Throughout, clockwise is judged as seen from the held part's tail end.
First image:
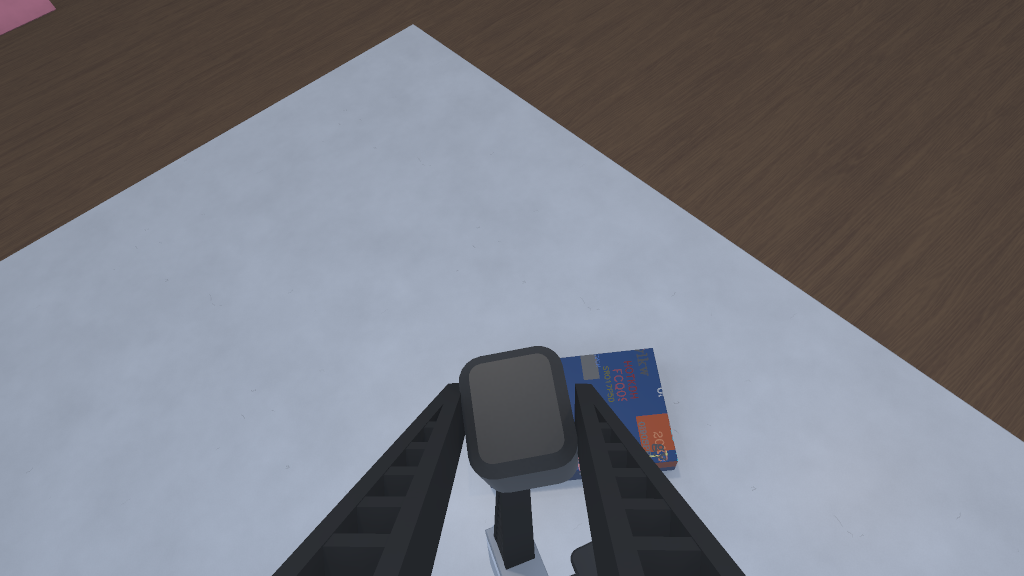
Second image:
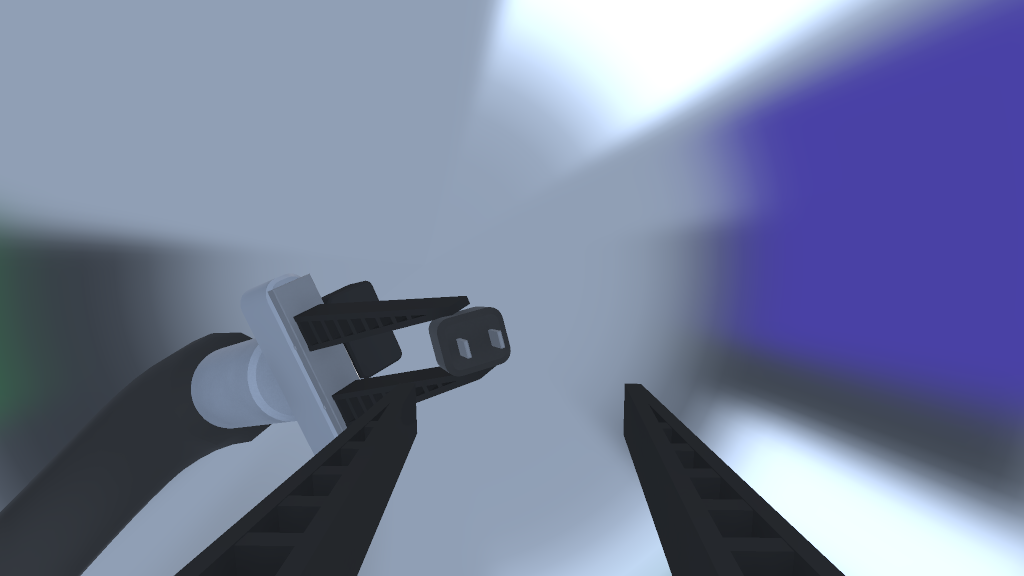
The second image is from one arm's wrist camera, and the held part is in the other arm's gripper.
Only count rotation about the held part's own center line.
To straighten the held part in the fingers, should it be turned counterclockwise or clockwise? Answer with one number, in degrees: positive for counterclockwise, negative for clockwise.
-10
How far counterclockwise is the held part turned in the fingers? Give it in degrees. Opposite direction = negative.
10
